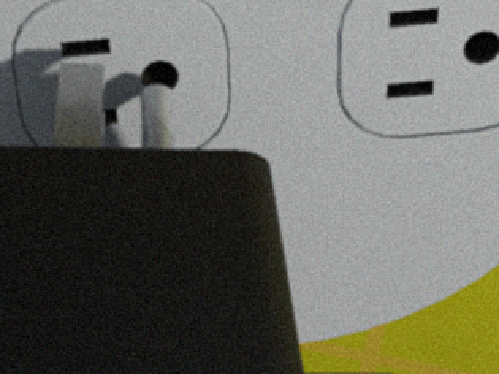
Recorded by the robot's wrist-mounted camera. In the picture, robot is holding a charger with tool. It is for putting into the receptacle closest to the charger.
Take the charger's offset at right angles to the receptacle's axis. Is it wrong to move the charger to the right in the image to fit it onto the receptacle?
No
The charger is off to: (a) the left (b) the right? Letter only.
a
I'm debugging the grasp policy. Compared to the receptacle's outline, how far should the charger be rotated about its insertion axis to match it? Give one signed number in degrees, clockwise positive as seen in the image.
-5°
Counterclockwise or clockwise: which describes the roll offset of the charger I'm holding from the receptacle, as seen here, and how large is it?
Clockwise, 5°.
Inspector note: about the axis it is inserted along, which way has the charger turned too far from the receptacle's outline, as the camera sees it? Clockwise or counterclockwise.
clockwise
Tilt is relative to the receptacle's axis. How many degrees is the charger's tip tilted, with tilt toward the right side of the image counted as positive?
4°
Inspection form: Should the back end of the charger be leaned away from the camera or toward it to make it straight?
The back end should be leaned 24° toward the camera.
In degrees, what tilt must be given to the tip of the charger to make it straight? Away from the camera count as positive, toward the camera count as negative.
+24°
